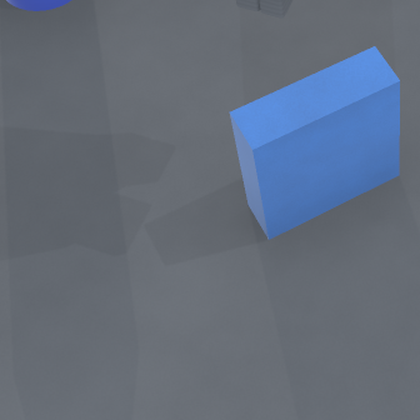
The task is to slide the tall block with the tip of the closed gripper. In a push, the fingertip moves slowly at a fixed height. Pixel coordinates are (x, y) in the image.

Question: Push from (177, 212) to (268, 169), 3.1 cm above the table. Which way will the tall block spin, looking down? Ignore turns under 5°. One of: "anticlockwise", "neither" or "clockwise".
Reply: neither
